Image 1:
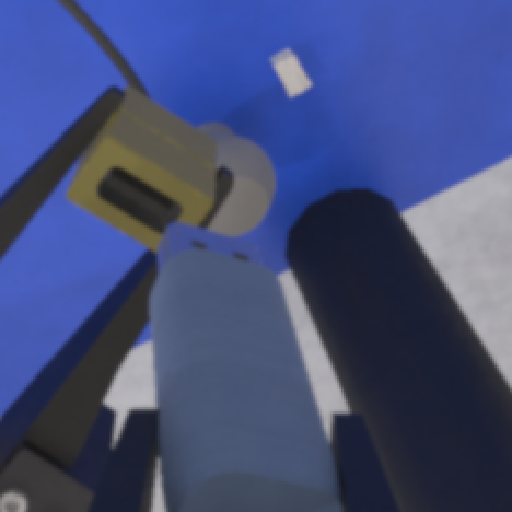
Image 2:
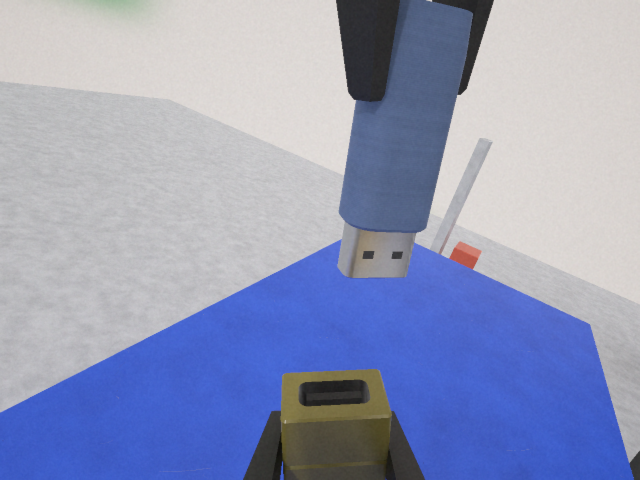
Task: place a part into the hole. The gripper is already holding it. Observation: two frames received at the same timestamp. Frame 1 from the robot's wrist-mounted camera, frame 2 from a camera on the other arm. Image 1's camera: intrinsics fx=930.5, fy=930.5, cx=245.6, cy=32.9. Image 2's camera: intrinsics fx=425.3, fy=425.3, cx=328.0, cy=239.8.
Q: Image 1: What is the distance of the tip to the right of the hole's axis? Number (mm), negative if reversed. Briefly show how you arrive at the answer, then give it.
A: Tip at [208, 250], hole at [139, 200]
Gap along the axis ≈ 20.7 mm
Pushed straight in, it lands at [214, 182]
Its miss has a component of 70.7 px to the right
Scale that way ≈ 6.51 px/mm
Offset = 70.7 / 6.51 = 10.9 mm
So: +10.9
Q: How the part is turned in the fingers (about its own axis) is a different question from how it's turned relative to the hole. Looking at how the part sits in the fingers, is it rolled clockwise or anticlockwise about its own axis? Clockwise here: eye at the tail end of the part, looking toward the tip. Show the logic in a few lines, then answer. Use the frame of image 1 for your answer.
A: Across its tip, its midline runs from [161, 237] to [253, 263]
Square in the fingers, that would run from [158, 253] to [257, 248]
So it's rolled about 21° clockwise
So: clockwise
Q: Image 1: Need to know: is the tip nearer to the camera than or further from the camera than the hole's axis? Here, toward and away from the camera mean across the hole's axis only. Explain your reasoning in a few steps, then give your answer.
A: Image 1: tip at [208, 250], hole at [139, 200]
Image 2: tip at [372, 271], hole at [334, 392]
Let g be the gap along the axis, d the offset away from image 1's camera, and s the offset to the right in image 1
s ≈ 10.8 mm
In image 1 it looks 4.2 mm out along the axis: 0.46 g + 0.88 d - 0.07 s = 4.2
In image 2 it looks 21.9 mm out along the axis: 0.73 g - 0.59 d + 0.35 s = 21.9
Solving: g = 20.6 mm, d = -5.2 mm
So: nearer
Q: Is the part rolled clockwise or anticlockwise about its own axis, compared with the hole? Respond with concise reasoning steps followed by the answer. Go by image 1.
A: Across its tip, its midline runs from [161, 237] to [253, 263]
Matched to the hole, that would run from [166, 228] to [248, 272]
So it's rolled about 13° anticlockwise
So: anticlockwise
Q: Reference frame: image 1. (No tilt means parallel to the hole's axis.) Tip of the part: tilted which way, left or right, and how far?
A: 8° to the left
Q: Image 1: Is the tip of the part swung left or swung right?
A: It's swung left.
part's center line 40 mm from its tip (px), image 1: [250, 483]
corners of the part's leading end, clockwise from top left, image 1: [169, 218], [261, 244], [245, 281], [153, 256]
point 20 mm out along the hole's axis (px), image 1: [121, 268]
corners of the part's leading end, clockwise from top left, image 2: [335, 265], [395, 265], [409, 278], [345, 279]
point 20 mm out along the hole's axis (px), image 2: [335, 302]
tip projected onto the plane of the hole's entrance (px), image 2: [367, 359]
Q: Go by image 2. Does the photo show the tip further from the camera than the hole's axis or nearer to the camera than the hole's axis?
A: further
